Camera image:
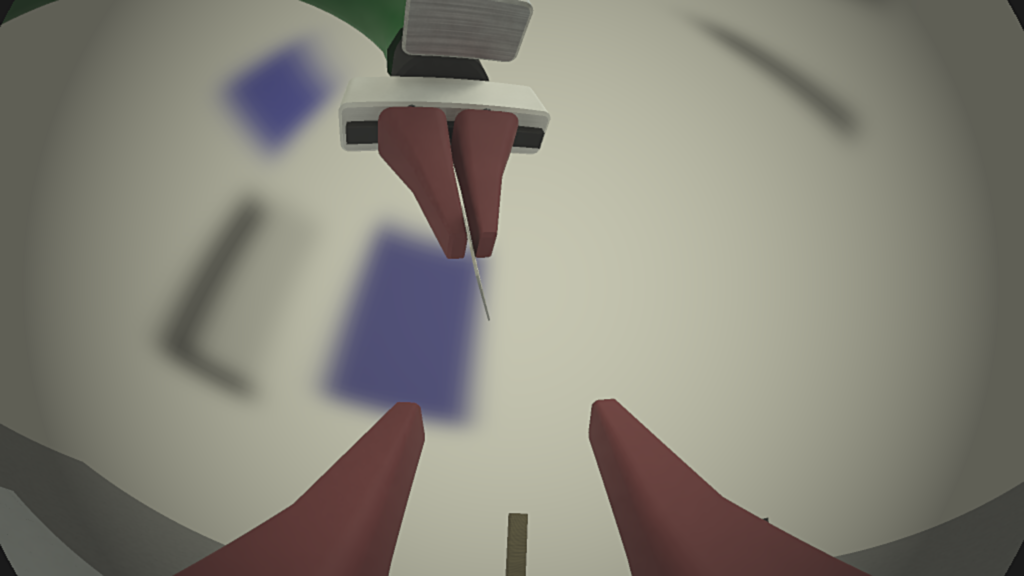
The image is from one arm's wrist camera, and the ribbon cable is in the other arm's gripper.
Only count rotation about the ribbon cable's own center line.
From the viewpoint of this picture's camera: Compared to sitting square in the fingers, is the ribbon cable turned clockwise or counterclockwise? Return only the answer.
Counterclockwise
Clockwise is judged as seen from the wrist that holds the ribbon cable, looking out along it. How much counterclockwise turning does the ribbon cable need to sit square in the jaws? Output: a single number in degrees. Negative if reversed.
18
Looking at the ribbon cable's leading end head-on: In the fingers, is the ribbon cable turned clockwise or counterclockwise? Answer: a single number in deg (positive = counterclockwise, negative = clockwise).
18
